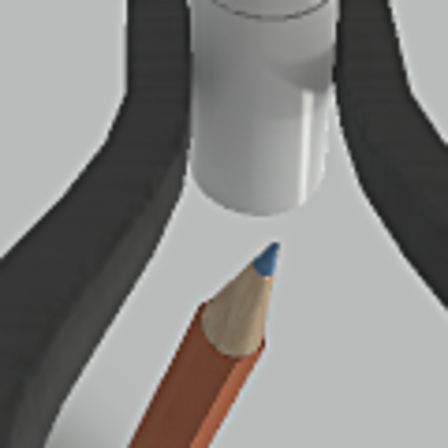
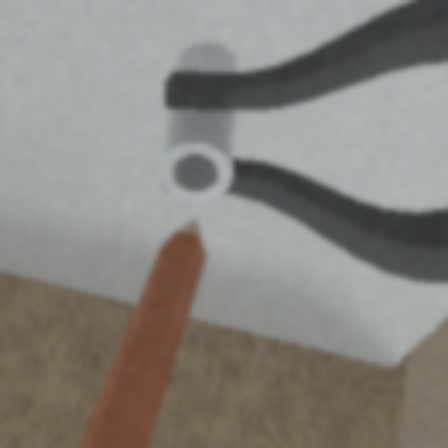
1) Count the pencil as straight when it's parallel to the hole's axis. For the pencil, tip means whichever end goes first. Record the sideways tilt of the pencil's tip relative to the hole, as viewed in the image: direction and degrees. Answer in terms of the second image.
Right, 5°
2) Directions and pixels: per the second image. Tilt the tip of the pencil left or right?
Left
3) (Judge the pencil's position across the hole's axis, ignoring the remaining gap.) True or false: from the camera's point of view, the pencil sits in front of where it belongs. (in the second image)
False
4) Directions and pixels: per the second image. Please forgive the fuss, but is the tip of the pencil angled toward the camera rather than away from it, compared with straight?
No
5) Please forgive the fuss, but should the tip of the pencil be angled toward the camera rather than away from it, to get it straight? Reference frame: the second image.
Yes
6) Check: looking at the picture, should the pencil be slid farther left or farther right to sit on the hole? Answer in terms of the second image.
Farther left
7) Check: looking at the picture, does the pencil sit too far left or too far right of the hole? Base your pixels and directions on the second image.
Too far right
